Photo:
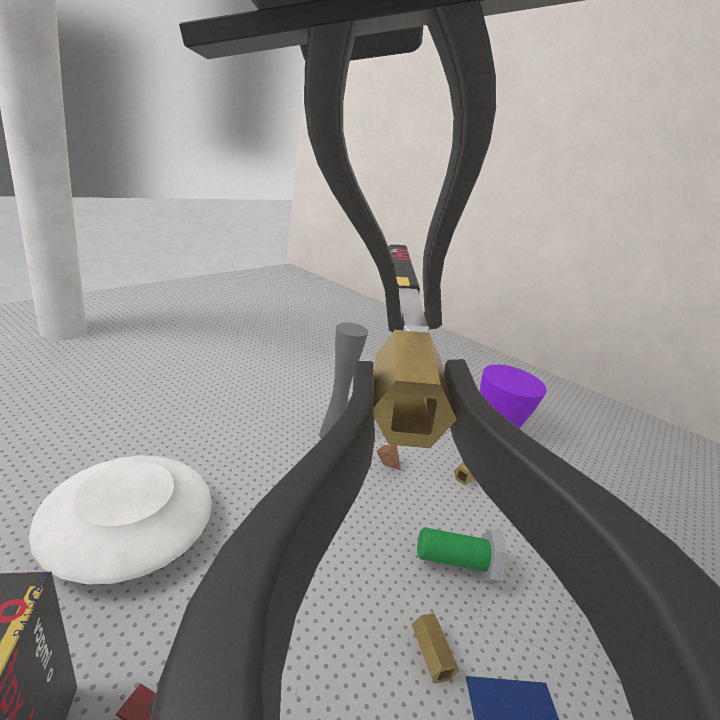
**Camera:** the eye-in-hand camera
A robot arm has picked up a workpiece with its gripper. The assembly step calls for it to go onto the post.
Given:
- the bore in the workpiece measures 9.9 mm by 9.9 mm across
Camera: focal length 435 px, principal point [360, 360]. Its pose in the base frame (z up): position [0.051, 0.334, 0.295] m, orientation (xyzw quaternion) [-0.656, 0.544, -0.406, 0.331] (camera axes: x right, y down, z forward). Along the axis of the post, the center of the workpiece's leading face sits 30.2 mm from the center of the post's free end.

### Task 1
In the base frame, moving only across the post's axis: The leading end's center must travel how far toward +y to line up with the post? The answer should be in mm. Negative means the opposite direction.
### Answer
-6.5
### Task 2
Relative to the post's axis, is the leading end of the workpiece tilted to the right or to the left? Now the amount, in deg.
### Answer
2 degrees right
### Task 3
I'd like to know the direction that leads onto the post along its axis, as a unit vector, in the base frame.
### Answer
[1.00, 0.05, -0.01]
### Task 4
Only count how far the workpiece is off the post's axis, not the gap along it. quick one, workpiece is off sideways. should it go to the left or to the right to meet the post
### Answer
to the right
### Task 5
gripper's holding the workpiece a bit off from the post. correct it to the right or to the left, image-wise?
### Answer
to the right
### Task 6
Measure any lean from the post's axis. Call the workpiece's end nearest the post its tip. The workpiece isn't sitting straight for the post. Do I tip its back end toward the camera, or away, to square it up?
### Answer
Away
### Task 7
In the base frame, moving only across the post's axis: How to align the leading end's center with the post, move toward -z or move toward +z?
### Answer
-z
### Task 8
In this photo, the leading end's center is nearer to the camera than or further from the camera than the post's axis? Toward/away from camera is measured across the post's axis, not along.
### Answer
Nearer
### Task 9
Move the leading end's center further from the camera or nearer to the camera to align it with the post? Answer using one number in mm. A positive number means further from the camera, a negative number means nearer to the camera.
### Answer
8.3
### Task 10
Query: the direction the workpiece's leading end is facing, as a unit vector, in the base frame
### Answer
[1.00, 0.00, -0.04]
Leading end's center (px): [408, 357]
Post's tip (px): [415, 339]
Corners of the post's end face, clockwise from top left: [406, 329], [427, 330], [425, 349], [404, 348]
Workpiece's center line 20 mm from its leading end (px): [411, 388]
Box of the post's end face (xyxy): [404, 329, 427, 349]
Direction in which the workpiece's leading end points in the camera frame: [0.07, -0.41, 0.91]
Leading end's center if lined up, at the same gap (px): [424, 378]
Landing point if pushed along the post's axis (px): [402, 321]
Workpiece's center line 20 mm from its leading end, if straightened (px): [414, 391]
